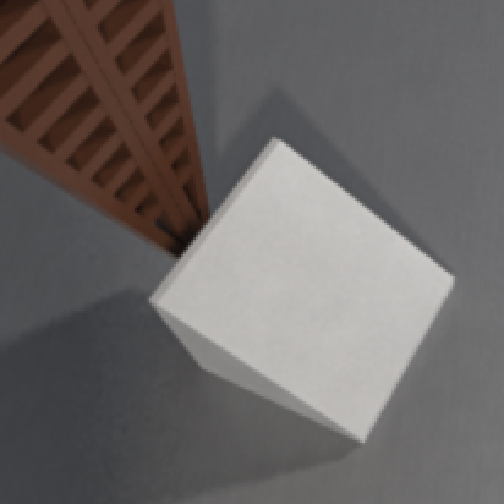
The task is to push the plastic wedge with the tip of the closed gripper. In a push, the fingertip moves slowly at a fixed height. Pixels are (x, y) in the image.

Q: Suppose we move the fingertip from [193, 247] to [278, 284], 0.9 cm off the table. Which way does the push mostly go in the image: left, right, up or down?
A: right

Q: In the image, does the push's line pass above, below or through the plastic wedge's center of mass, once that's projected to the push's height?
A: Through it

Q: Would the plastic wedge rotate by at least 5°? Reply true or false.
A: false
